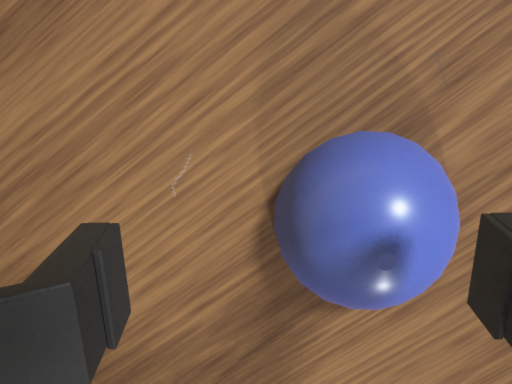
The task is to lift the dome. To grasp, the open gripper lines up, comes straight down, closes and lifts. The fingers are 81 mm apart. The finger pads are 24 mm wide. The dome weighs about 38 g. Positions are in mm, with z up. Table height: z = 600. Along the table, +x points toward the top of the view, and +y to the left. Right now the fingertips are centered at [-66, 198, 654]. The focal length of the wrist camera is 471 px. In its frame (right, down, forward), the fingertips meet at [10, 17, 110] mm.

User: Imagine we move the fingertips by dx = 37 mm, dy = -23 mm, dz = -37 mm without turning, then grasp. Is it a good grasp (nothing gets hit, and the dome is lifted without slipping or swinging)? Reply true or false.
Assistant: false

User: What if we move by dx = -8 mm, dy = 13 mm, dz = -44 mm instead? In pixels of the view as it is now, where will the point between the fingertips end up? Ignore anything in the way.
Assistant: [246, 218]

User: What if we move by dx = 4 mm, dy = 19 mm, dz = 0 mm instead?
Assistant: [217, 249]

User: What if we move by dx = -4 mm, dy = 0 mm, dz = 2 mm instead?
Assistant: [299, 281]

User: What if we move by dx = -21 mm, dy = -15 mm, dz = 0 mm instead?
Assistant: [357, 338]

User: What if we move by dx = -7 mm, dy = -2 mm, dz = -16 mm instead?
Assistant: [302, 258]

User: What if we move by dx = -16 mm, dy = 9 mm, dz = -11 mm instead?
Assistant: [258, 298]

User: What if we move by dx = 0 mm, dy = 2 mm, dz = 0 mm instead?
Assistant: [290, 263]
